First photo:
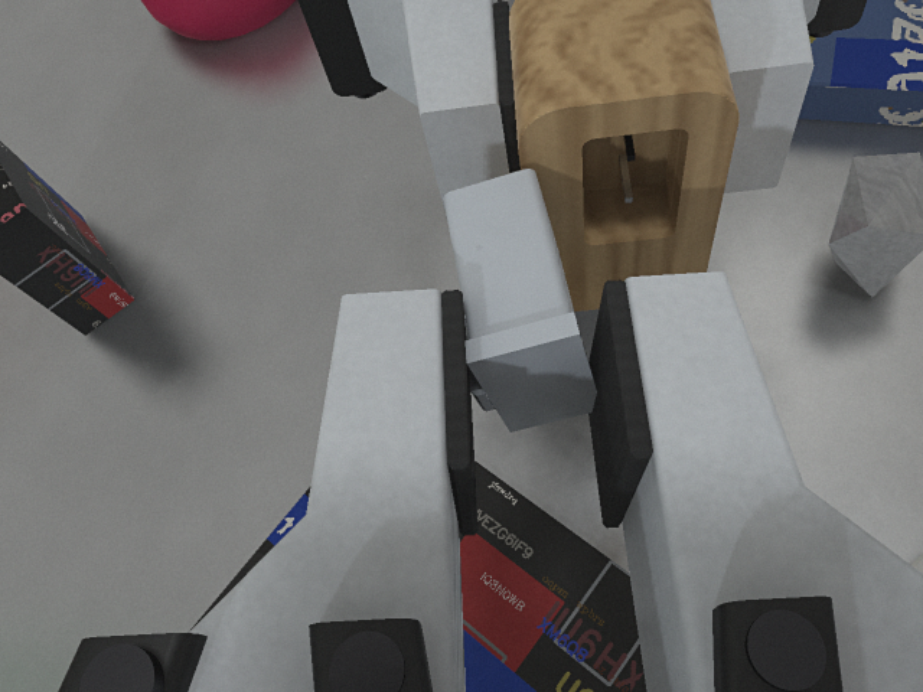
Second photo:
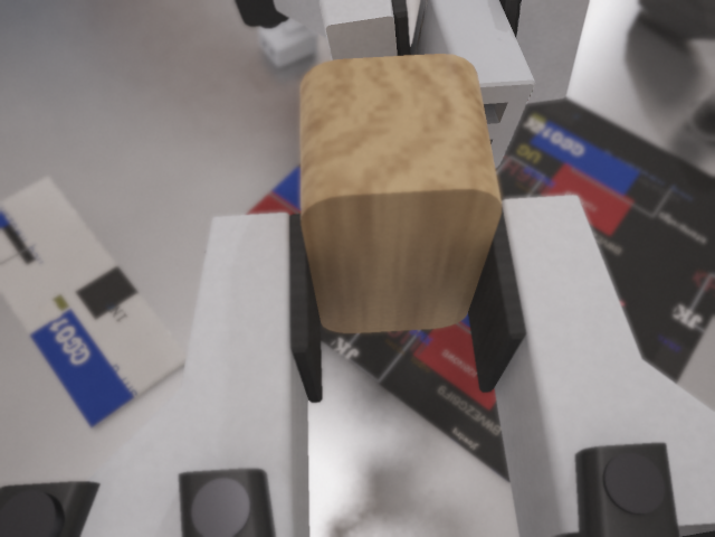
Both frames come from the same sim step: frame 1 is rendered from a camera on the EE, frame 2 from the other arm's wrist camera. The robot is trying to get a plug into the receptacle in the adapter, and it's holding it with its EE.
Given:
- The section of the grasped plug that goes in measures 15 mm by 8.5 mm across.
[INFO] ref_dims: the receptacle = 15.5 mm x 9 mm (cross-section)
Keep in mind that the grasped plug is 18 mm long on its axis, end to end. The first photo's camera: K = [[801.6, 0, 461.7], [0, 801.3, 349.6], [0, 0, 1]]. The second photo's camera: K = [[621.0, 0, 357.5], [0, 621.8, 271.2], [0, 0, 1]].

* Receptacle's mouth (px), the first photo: (632, 192)
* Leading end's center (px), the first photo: (504, 225)
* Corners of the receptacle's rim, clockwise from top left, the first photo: (581, 140), (690, 127), (674, 236), (584, 246)
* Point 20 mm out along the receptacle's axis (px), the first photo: (662, 385)
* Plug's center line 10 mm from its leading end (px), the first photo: (524, 313)
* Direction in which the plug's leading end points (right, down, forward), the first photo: [-0.15, -0.87, 0.46]
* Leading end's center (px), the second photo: (483, 132)
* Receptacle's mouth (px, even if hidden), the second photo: (381, 134)
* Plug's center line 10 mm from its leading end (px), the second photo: (461, 72)
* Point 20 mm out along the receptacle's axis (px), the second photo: (370, 12)
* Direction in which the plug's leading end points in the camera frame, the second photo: [0.18, 0.86, -0.48]
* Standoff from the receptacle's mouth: 1 mm
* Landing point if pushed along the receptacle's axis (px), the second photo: (484, 138)
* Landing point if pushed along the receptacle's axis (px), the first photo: (504, 217)
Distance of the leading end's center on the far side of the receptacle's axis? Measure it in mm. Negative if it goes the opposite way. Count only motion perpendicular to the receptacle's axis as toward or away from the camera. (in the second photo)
4
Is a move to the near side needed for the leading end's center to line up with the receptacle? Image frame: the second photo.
Yes
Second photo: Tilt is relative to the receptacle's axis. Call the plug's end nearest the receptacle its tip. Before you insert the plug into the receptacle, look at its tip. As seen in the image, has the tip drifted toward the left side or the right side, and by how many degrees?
The right side, 7.6 degrees
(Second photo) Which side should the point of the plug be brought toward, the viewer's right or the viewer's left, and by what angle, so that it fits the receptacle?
The viewer's left, 7.6°
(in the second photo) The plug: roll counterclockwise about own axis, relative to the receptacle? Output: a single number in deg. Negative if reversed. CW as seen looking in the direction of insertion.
6.8
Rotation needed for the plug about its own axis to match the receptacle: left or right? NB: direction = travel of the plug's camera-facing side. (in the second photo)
Left
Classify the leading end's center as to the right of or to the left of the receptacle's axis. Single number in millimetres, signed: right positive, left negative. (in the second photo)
12
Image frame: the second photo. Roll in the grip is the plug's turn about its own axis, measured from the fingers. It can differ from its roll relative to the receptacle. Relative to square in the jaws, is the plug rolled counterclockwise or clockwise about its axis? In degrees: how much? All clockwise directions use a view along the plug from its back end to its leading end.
12.4° counterclockwise
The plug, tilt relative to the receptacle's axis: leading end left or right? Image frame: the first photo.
Left
